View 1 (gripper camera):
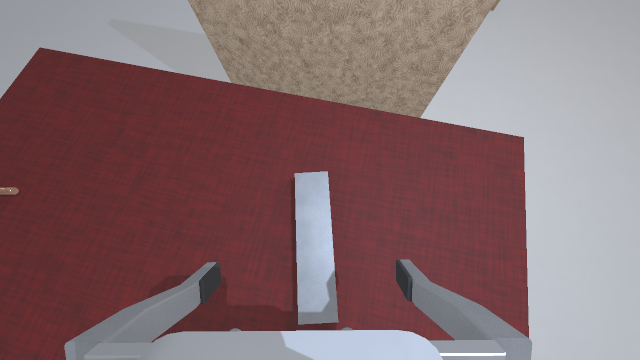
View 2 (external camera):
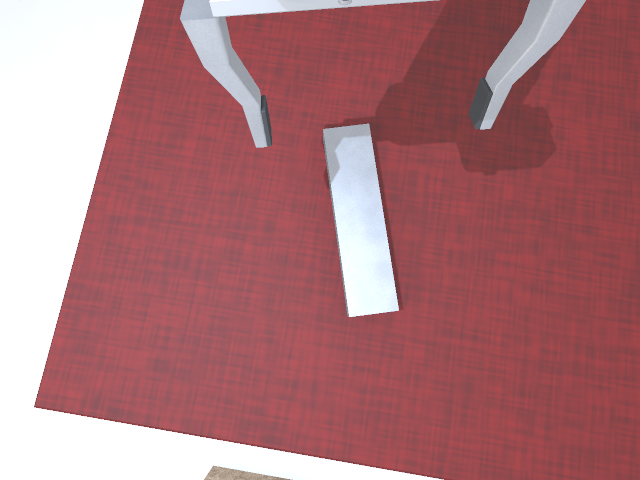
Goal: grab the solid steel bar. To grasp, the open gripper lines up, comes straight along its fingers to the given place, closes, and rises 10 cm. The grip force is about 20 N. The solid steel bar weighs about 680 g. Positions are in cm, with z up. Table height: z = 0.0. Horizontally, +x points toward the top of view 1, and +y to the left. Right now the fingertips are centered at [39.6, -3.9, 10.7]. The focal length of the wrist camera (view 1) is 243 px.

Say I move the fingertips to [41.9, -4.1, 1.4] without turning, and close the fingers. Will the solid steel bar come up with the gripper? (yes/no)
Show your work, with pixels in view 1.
Open fingertips: [264, 244] and [369, 242]
Their height above the table: 1.4 cm
Way in: clear.
The fingers overlap it by 0.6 cm from their tips.
Width at the pads: 3.6 cm
Once gripped, the pads press on it head-on.
Weight: about 680 g
Center of mass: [314, 241]
The pads can hold that.
Answer: yes

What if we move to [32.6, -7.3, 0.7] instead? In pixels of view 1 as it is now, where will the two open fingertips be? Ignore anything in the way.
[293, 351] and [410, 350]

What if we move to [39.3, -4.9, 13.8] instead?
[213, 281] and [435, 278]

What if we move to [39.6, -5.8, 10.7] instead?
[252, 272] and [427, 270]

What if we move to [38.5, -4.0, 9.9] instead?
[226, 290] and [395, 288]

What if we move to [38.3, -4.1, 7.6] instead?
[238, 291] and [387, 289]

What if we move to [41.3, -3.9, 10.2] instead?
[227, 243] and [390, 240]

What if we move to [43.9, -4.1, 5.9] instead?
[253, 214] and [377, 212]

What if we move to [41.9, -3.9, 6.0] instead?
[248, 239] and [377, 237]
